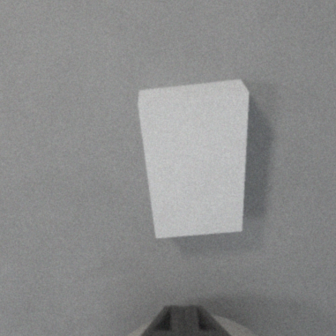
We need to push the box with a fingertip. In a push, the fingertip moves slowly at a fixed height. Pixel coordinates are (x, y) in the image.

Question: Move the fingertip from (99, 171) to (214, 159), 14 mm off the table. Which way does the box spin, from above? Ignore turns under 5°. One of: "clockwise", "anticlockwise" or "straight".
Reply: clockwise
